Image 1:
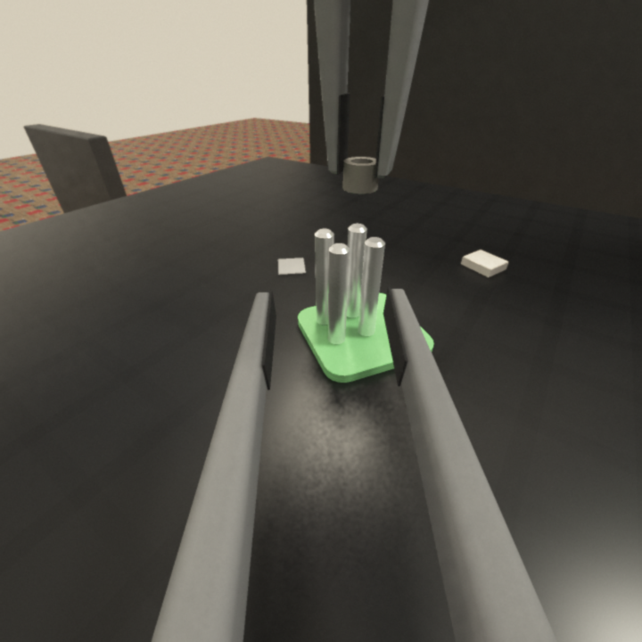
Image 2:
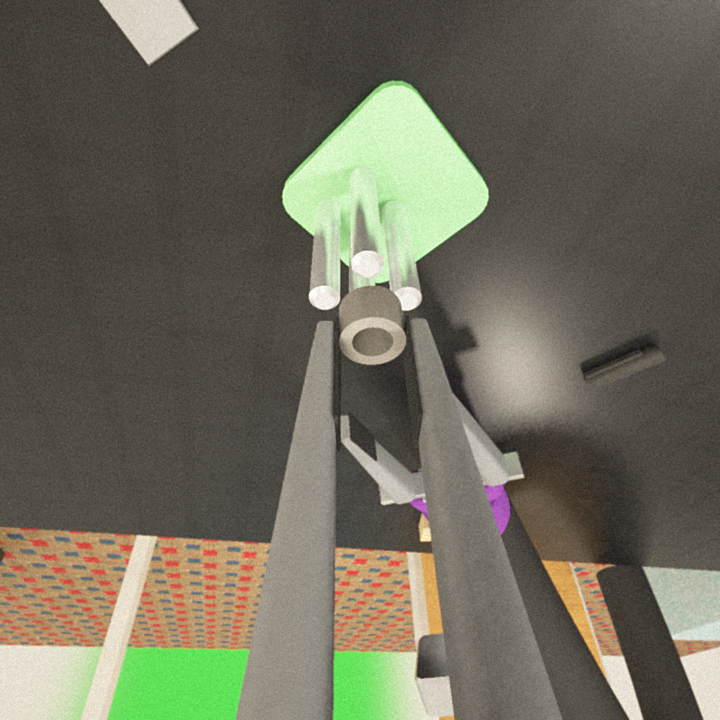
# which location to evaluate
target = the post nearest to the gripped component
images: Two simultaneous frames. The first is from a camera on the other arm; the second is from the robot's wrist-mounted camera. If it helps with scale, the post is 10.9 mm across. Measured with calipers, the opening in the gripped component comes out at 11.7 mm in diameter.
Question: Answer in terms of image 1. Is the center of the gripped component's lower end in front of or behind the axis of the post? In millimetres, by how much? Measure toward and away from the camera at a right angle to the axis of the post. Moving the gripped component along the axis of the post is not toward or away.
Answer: 0.0 mm

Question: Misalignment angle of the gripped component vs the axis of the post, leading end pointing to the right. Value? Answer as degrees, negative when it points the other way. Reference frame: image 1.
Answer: 0

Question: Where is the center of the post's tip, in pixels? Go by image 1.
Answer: [357, 225]

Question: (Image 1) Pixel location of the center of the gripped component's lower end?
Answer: [360, 188]

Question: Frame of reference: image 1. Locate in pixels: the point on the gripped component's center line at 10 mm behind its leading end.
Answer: [361, 169]

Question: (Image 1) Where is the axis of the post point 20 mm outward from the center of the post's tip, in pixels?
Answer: [360, 190]

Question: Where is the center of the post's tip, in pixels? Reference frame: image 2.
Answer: [368, 267]

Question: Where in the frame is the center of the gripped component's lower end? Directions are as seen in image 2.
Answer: [370, 309]

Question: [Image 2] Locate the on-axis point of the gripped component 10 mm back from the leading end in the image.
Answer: [372, 332]

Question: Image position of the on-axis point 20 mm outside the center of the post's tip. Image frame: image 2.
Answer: [370, 307]

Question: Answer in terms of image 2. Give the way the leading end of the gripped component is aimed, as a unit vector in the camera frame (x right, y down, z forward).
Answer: [-0.03, -0.74, 0.67]

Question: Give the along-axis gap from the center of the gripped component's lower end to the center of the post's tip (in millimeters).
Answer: 21.1

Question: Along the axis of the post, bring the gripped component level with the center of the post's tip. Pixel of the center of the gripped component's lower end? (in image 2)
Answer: [368, 267]

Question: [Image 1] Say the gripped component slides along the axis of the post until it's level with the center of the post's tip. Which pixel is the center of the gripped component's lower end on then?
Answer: [357, 225]

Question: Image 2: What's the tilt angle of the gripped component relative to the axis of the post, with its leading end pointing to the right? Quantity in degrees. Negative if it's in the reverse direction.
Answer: 0

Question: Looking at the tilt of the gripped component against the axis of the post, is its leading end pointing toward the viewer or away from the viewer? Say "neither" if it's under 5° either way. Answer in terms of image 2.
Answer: neither
